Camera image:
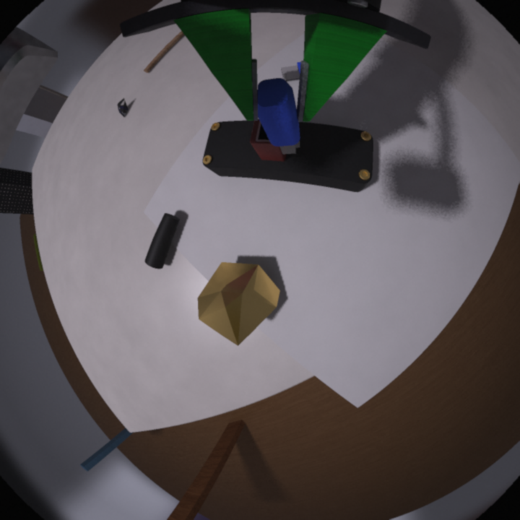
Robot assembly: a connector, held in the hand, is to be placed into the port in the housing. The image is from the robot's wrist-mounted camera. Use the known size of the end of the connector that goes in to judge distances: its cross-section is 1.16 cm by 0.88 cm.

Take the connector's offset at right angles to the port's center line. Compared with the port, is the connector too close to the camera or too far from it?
Too close
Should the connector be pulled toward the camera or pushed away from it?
pushed
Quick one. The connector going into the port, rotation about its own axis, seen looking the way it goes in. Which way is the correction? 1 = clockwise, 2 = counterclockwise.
1
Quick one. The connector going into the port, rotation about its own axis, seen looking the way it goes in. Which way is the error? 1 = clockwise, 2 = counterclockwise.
2
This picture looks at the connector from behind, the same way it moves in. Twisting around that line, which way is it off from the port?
Counterclockwise.
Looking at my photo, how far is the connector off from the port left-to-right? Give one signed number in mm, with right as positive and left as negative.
+9 mm
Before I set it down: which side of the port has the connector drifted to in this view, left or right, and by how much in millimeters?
Right, 9 millimeters
